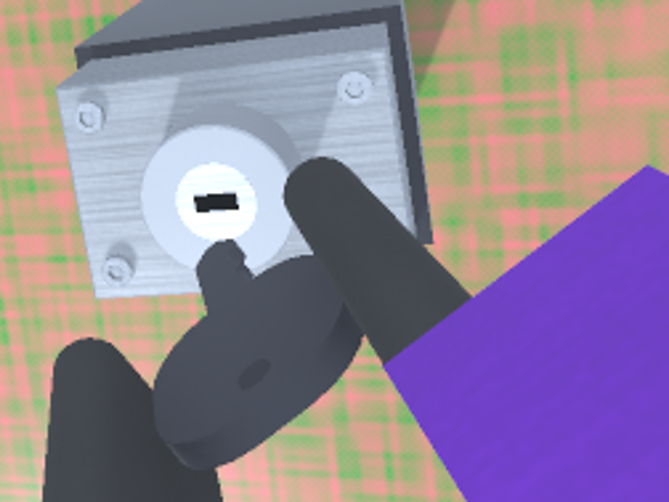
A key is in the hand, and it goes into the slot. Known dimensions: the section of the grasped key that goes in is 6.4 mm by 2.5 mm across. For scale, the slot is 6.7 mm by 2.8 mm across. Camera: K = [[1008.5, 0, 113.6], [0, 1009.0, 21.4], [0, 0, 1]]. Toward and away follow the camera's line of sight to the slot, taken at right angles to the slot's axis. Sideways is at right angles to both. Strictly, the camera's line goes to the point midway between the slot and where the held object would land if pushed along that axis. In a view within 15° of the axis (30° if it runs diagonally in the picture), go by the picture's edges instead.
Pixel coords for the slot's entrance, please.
[216, 202]
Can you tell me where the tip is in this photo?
[217, 252]
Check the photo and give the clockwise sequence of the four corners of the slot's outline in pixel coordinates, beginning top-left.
[193, 195], [236, 191], [239, 209], [196, 212]
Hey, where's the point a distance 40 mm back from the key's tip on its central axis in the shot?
[269, 399]
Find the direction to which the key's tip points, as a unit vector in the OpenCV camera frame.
[-0.02, -0.12, 0.99]
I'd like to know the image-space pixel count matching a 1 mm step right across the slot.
6.6
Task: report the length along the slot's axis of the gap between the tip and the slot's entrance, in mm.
20.2 mm
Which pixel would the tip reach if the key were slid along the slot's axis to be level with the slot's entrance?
[238, 199]
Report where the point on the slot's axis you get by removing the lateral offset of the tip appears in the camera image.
[191, 255]
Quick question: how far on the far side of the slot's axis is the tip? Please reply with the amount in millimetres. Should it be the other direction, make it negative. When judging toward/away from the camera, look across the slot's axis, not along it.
-1.9
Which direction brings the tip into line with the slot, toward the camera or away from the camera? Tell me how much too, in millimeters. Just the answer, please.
Away, 1.9 mm
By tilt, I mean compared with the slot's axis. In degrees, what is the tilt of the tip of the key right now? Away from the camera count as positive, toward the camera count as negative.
+10°
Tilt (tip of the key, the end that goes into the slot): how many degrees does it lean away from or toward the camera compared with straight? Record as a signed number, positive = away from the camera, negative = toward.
10°
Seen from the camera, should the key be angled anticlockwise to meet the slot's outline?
No
